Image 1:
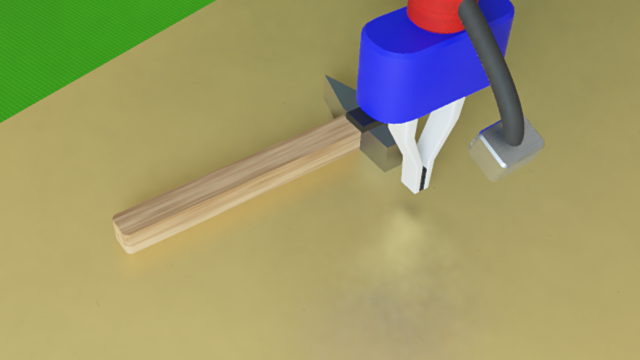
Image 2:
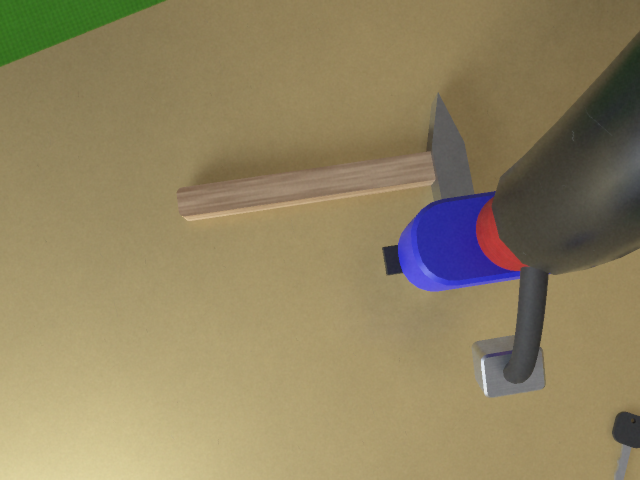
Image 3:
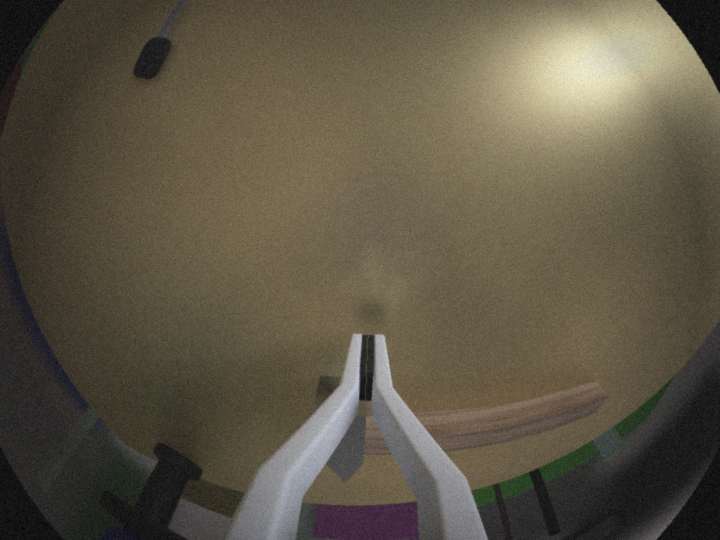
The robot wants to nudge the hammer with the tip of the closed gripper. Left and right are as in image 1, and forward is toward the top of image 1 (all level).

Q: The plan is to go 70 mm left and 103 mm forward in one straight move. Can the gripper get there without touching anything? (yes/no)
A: no
